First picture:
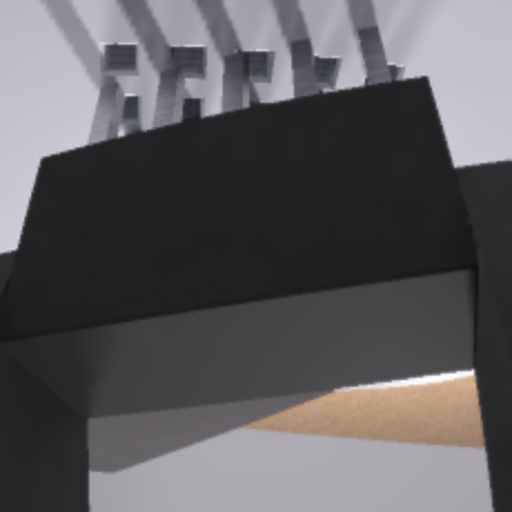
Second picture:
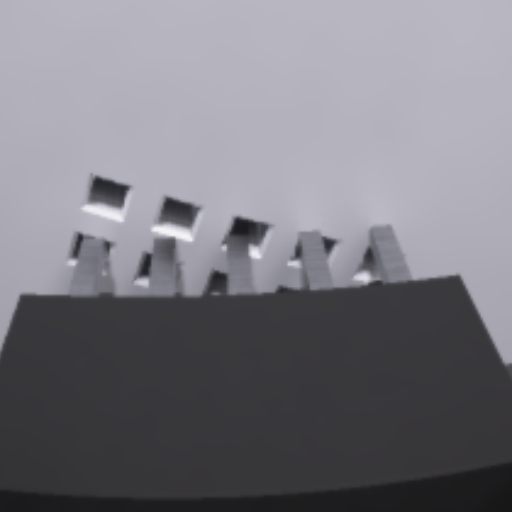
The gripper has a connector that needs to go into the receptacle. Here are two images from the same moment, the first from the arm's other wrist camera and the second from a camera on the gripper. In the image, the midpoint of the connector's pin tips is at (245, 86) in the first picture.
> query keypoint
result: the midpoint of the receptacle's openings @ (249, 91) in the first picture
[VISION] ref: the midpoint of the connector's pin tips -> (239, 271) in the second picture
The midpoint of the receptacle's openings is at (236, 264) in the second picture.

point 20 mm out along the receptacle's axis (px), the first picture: (249, 210)
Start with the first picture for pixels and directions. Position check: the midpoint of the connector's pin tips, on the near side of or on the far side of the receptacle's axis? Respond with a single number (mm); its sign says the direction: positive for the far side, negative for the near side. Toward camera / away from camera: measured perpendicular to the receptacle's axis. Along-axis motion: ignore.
-1
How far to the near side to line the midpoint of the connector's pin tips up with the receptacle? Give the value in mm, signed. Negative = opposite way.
-1
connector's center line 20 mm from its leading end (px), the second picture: (247, 395)
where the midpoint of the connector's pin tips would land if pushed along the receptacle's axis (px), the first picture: (245, 86)
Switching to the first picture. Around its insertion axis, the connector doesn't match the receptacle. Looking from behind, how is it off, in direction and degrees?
Counter-clockwise by 20°
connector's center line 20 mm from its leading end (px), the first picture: (244, 205)
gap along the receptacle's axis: 0 mm
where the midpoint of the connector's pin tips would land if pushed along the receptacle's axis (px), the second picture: (239, 271)
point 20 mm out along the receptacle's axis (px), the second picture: (243, 387)
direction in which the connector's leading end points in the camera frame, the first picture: [-0.01, -0.85, 0.53]
